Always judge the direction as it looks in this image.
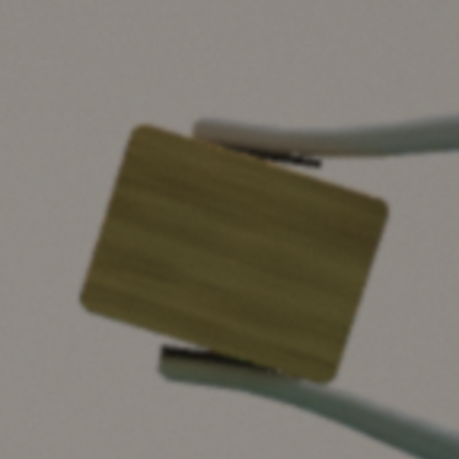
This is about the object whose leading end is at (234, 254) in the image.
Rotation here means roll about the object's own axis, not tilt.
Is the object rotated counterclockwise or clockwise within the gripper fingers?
Clockwise
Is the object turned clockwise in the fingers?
Yes
